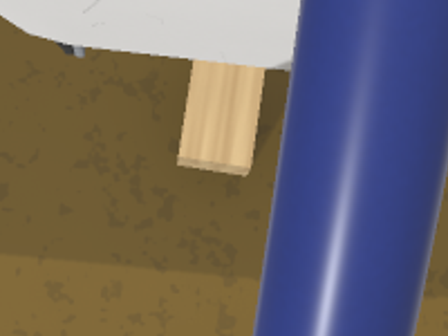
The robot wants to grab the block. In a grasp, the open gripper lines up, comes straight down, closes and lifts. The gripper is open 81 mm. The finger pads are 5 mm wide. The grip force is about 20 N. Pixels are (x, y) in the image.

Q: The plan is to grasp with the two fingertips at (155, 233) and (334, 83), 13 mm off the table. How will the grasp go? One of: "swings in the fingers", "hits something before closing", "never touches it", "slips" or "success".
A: slips
